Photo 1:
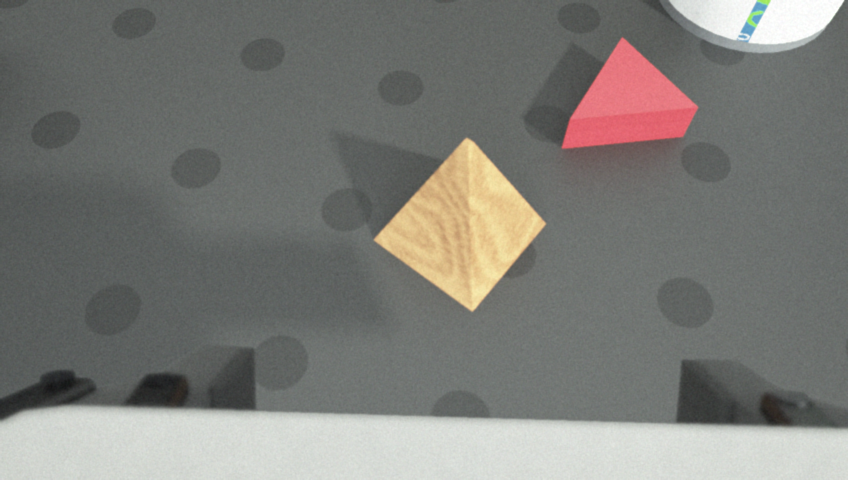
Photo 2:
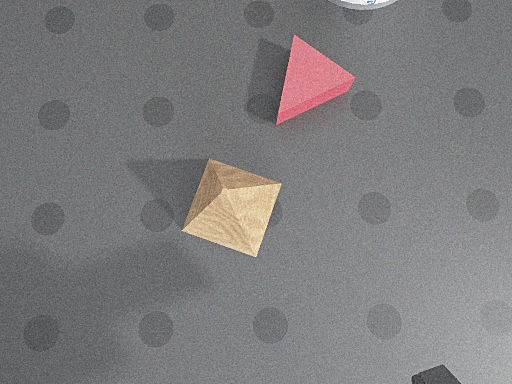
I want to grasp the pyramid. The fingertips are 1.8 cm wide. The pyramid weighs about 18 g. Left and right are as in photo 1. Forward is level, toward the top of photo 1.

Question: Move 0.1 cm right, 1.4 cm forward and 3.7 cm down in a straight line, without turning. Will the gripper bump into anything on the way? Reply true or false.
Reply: false
